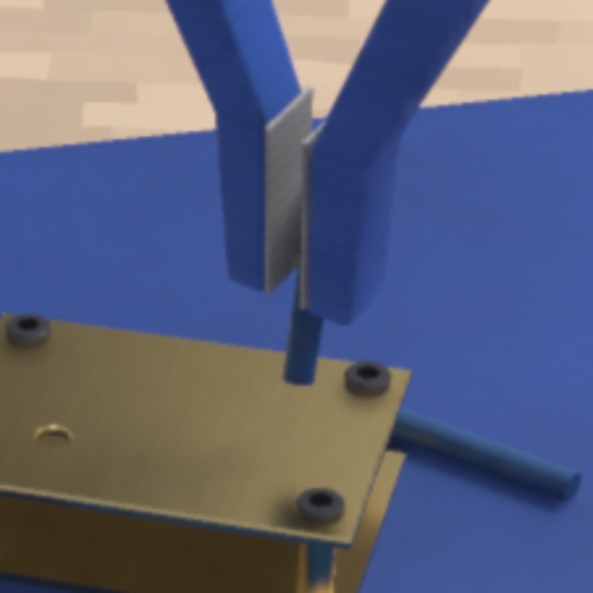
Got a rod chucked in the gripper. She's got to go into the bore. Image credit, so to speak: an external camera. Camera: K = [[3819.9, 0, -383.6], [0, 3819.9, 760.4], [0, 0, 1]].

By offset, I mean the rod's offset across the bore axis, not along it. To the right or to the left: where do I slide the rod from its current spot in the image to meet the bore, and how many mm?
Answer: To the left, 34.3 mm

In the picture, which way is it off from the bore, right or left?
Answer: right

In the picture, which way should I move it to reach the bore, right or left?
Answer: left

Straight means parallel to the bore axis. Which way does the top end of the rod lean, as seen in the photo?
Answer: Right

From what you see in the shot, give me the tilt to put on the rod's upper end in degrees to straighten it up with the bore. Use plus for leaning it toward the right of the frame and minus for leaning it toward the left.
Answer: -5°

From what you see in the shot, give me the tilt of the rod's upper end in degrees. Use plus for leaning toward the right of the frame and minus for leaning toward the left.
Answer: 5°

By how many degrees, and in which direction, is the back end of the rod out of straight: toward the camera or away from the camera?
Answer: 12°, away from the camera

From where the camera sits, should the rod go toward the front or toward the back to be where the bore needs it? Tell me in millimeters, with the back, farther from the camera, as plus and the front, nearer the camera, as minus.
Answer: +1.0 mm
